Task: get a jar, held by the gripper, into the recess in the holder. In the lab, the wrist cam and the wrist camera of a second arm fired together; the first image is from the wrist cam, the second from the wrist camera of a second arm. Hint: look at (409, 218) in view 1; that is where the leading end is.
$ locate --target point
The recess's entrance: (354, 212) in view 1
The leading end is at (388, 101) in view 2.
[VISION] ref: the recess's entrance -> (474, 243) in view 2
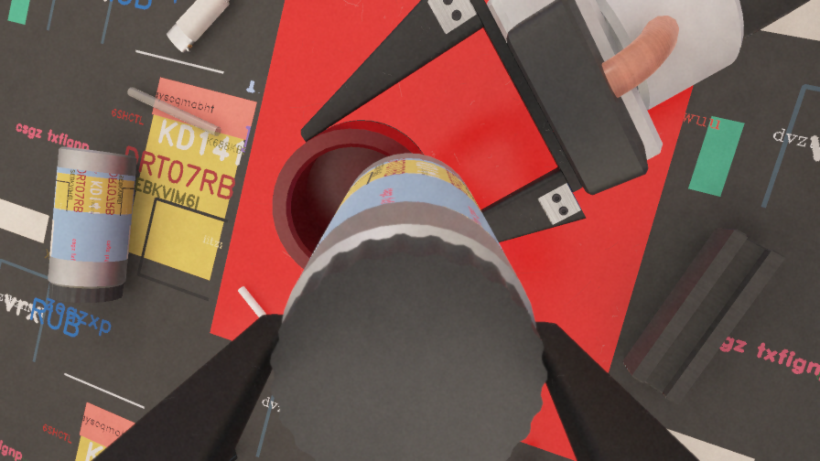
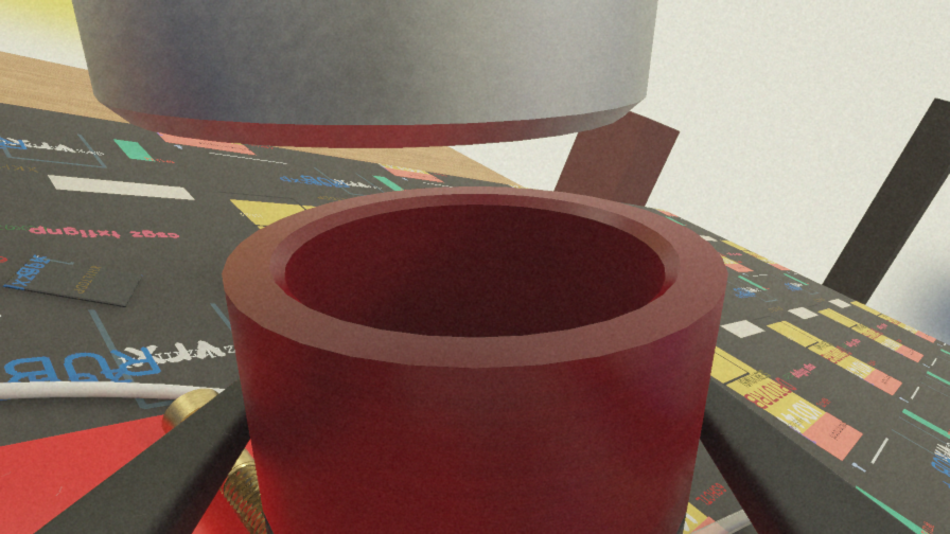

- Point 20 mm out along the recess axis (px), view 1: (349, 224)
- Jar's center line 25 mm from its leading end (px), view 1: (409, 234)
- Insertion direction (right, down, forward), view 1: [0.01, -0.30, 0.95]
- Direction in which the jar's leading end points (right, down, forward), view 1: [0.00, -0.28, 0.96]
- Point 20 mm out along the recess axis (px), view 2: (474, 125)
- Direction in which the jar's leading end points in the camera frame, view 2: [-0.01, 0.92, 0.39]
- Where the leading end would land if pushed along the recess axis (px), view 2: (399, 307)
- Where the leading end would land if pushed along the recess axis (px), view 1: (409, 202)
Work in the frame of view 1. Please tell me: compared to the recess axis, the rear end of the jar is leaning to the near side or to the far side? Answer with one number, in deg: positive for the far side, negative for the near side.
-1.4
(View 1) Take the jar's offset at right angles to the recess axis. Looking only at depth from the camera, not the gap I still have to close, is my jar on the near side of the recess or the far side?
It's on the near side.
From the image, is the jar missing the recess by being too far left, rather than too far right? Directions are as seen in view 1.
No
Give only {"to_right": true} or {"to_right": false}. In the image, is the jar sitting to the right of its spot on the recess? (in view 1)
{"to_right": true}
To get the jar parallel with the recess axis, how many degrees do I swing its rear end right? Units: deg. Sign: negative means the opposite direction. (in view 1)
-0.4
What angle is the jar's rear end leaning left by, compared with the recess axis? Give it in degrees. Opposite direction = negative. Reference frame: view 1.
-0.4
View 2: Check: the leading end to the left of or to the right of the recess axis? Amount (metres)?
0.0115 m left
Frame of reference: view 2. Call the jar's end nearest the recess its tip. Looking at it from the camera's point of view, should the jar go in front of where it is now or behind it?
behind
